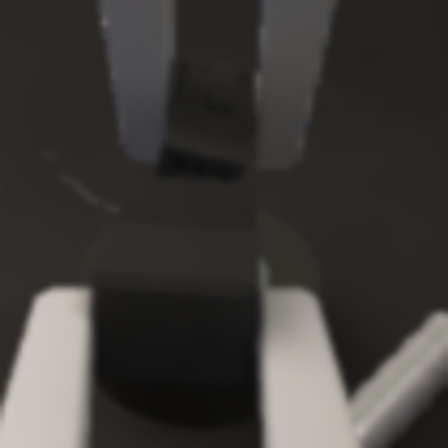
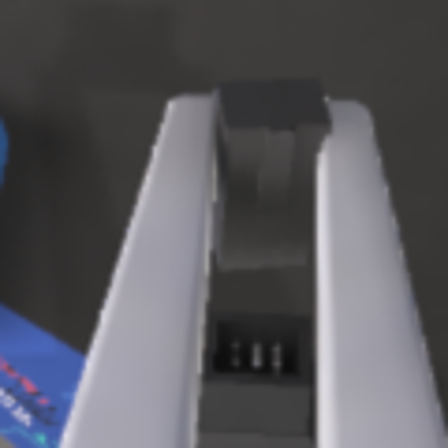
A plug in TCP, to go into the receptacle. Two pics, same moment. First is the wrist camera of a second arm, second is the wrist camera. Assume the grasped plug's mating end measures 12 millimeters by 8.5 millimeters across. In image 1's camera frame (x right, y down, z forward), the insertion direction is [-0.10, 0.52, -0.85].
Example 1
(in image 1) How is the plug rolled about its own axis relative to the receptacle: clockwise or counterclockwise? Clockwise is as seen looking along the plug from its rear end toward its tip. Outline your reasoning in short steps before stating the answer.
Across its tip, its midline runs from [155, 166] to [239, 188]
Matched to the receptacle, that would run from [154, 173] to [240, 181]
So it's rolled about 11° counterclockwise
=> Counterclockwise
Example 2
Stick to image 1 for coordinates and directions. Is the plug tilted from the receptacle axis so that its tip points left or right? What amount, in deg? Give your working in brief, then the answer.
Tip at [197, 177]
20 mm back along its center line: [215, 111]
If it were straight, that would be at [209, 106]
The difference has a component of 7.0 px right
At about 6.64 px/mm, that's 7.0 / 6.64 = 1.1 mm
Its rear end leans asin(1.1 / 20) = 3° that way, so its tip points left
=> Left, 3°
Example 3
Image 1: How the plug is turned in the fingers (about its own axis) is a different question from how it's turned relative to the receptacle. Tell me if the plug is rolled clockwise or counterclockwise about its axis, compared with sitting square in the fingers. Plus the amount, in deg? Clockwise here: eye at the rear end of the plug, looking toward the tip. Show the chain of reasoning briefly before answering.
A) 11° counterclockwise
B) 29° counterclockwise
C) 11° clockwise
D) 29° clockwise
Across its tip, its midline runs from [155, 166] to [239, 188]
Square in the fingers, that would run from [154, 173] to [240, 181]
So it's rolled about 11° counterclockwise
=> A
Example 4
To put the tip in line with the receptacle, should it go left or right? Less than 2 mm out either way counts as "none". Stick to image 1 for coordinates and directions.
none
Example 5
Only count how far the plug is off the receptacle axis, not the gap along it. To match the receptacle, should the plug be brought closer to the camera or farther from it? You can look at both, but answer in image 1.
Closer
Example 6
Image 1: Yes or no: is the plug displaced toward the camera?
No
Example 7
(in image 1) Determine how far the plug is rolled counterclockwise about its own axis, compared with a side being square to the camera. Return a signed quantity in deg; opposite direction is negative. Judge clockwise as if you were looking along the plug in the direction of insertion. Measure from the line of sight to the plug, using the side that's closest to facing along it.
-1
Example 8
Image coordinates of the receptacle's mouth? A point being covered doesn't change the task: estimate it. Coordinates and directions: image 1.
[191, 218]
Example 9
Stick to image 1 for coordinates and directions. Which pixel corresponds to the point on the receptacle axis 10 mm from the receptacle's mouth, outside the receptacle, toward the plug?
[198, 176]
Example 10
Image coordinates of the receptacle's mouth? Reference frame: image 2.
[257, 347]
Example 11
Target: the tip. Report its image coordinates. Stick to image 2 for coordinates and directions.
[256, 245]
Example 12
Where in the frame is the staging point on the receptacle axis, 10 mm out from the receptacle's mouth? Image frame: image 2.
[259, 303]
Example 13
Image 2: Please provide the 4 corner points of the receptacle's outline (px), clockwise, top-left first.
[216, 320], [300, 324], [299, 376], [212, 372]
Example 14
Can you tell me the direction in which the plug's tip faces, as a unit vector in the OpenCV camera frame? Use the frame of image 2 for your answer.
[-0.08, 0.81, 0.58]
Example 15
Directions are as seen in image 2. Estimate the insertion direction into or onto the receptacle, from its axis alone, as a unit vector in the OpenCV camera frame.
[-0.03, 0.79, 0.61]
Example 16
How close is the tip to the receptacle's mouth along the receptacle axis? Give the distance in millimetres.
16.8 mm
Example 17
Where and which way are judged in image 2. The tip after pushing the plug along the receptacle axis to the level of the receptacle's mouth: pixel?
[253, 321]
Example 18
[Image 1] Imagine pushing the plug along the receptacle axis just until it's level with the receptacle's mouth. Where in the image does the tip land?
[185, 247]
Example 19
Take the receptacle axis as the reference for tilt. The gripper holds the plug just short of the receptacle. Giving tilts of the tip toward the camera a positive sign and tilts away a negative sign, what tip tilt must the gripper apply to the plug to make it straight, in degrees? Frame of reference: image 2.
-2°
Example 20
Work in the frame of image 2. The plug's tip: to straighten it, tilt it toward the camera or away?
Away, by 2°.
